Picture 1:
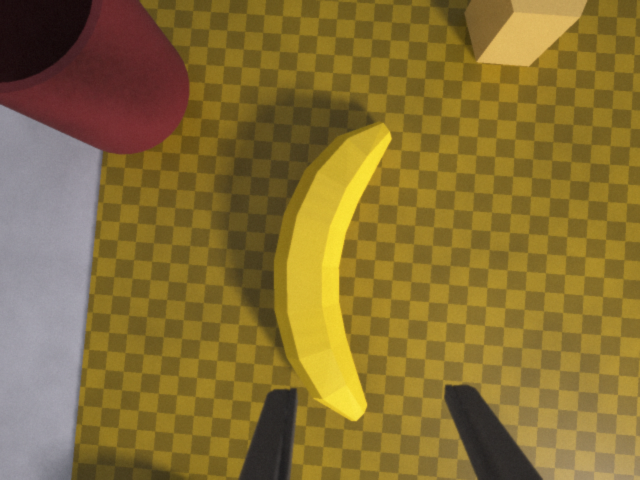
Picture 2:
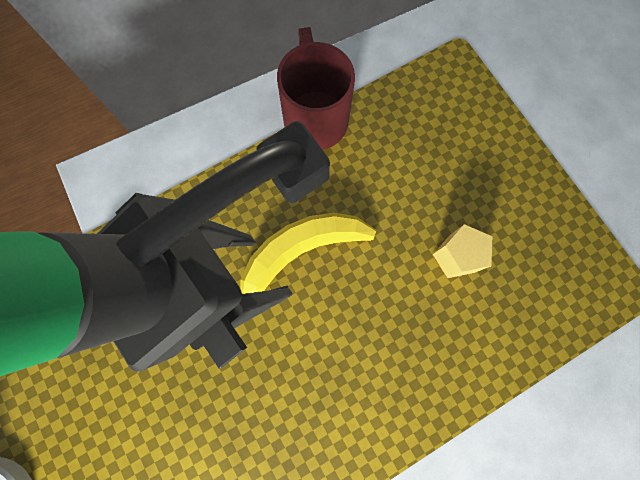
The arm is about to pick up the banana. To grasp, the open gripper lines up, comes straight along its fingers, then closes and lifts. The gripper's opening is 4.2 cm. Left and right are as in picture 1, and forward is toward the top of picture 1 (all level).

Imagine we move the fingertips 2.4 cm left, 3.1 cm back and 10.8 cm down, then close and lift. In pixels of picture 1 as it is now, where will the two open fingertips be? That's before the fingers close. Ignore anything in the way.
(271, 381) and (345, 379)

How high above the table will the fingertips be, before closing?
-1.4 cm

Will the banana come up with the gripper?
No

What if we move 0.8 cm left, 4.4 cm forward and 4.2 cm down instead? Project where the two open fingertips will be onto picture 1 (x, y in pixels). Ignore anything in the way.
(287, 246) and (392, 242)

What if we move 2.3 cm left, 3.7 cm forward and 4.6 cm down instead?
(251, 263) and (354, 260)

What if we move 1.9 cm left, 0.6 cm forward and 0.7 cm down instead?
(239, 365) and (375, 362)

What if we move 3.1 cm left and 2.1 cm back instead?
(190, 466) and (335, 464)
